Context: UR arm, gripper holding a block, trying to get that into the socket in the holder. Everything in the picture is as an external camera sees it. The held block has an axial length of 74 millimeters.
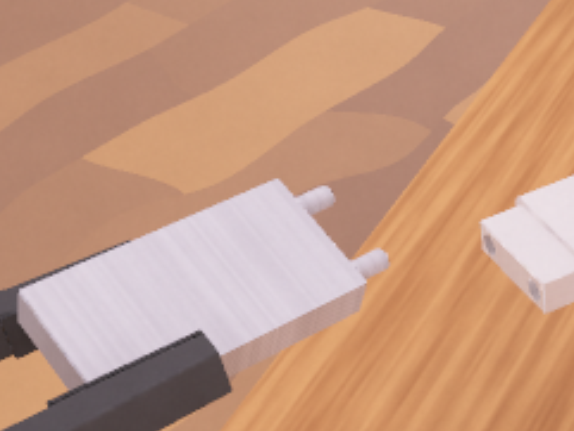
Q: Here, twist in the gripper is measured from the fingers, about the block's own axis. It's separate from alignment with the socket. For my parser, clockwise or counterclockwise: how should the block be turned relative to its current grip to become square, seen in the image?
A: counterclockwise

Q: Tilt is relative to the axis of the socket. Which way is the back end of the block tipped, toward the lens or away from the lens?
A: Toward the lens

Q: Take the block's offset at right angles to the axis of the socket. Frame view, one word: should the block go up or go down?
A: down

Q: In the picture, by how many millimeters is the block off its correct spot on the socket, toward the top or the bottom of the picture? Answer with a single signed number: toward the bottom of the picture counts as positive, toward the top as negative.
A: -21.9 mm

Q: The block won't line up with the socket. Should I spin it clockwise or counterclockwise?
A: Spin it 21° counterclockwise.

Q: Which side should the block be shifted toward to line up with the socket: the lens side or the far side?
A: the lens side

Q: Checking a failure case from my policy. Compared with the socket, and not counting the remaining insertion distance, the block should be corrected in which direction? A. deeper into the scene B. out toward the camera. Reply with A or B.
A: B

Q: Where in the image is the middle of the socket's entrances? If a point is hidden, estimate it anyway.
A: (511, 266)

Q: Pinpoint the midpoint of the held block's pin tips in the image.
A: (356, 226)

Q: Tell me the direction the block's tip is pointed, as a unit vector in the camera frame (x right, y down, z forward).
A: [0.72, -0.37, 0.59]

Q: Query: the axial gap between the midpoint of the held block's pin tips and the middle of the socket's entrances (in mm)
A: 29.9

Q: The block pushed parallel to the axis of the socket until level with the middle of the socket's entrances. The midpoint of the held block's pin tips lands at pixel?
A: (471, 182)

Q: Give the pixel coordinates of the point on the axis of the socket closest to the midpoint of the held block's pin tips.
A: (396, 314)
